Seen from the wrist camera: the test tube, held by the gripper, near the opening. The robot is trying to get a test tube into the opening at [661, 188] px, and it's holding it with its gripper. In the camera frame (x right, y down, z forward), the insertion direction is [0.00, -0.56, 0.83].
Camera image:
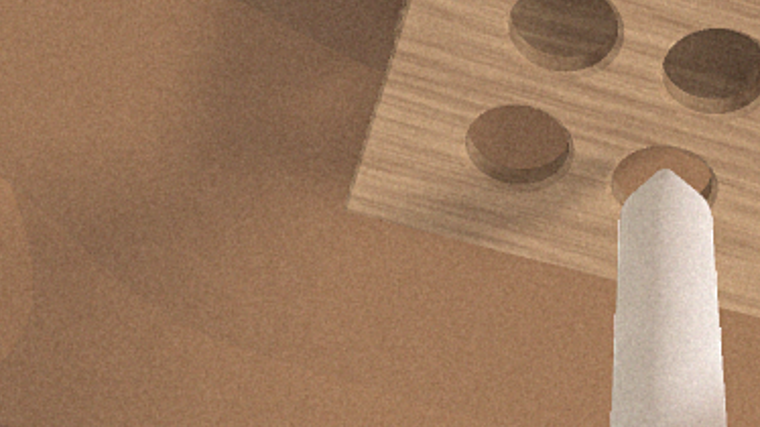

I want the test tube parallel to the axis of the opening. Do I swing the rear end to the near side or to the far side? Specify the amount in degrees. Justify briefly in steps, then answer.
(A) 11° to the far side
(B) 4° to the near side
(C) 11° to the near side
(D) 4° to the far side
If it were straight, the test tube would be seen about 42° from end-on
It's seen about 31° from end-on
Its rear end leans 42 - 31 = 11° to the near side, so its leading end points to the far side
Answer: A
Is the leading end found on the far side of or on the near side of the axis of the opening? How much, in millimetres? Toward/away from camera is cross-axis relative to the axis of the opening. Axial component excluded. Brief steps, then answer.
Leading end at (664, 178), opening at (661, 188)
Gap along the axis ≈ 6.8 mm
Pushed straight in, it lands at (665, 135)
Its miss has a component of 53.3 px to the near side
Scale that way ≈ 7.07 px/mm
Offset = 53.3 / 7.07 = 7.5 mm
Answer: 7.5 mm to the near side
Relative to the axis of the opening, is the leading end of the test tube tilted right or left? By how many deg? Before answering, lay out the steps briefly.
Leading end at (664, 178)
30 mm back along its center line: (667, 367)
If it were straight, that would be at (663, 418)
The difference has a component of 4.0 px right
At about 12.07 px/mm, that's 4.0 / 12.07 = 0.3 mm
Its rear end leans asin(0.3 / 30) = 1° that way, so its leading end points left
Answer: 1° left
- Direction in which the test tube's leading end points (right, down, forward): [-0.01, -0.39, 0.92]
